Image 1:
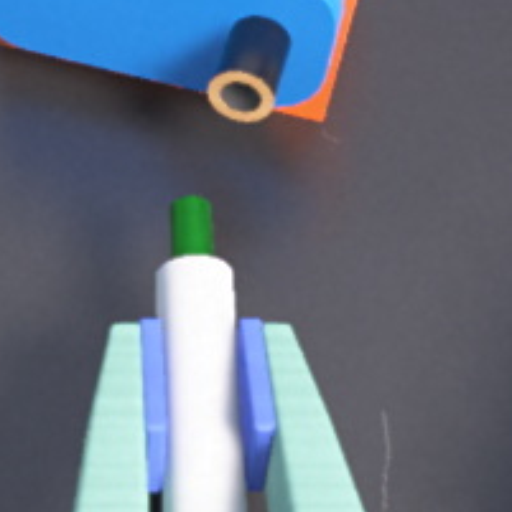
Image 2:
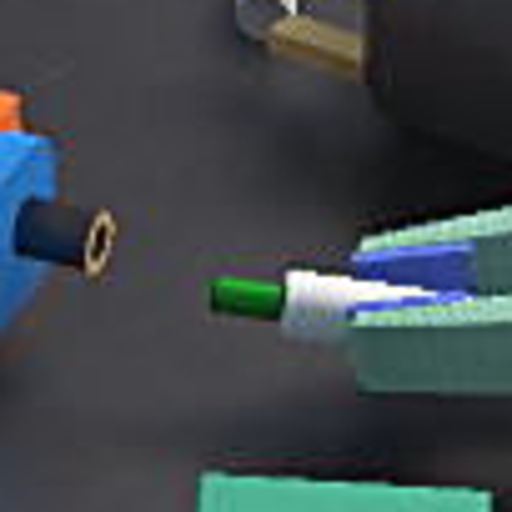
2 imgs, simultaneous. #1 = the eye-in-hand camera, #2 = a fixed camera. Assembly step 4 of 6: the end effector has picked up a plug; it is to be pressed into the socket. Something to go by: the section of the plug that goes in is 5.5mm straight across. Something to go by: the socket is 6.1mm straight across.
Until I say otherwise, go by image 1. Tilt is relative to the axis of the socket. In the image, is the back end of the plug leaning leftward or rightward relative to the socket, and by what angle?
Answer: Rightward, 18°
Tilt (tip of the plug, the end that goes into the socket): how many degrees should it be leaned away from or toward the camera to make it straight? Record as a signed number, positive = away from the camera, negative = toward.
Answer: 4°
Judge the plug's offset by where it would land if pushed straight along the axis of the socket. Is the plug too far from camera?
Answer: Yes
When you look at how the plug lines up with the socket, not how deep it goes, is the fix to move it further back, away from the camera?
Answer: No
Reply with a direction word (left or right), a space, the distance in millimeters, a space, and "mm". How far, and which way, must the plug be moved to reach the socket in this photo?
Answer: right 2 mm
